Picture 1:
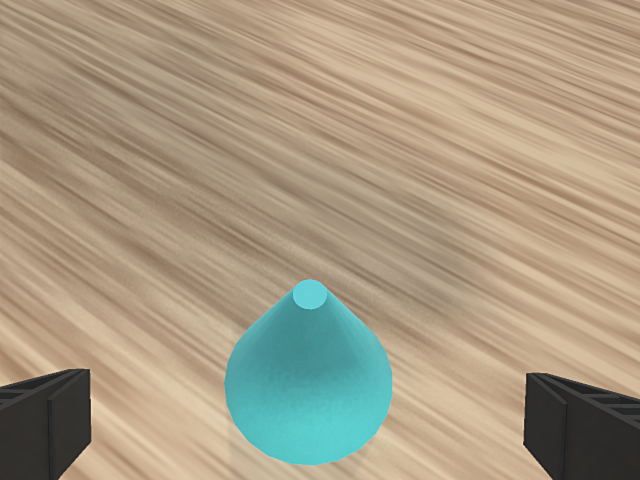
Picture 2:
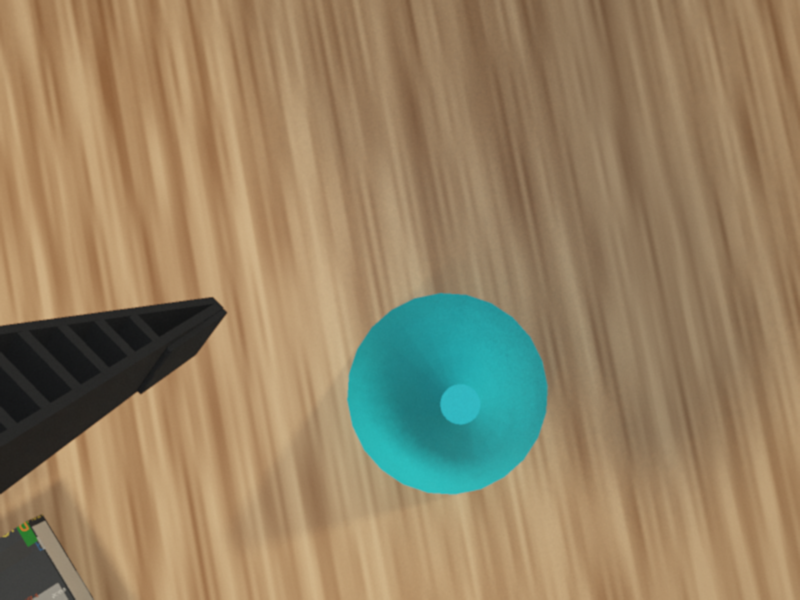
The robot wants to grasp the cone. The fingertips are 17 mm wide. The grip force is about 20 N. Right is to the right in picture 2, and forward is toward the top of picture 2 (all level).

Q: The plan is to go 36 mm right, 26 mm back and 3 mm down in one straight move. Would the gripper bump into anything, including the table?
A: No
